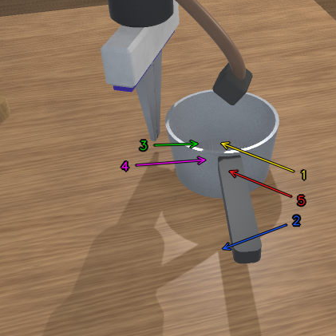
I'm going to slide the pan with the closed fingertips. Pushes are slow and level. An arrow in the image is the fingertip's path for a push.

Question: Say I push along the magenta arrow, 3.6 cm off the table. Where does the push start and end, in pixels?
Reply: From (136, 165) to (204, 160)

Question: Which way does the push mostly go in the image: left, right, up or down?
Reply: right

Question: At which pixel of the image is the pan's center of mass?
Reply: (223, 152)

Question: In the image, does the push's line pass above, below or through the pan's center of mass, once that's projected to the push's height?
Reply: Below it

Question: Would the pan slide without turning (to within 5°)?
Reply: No
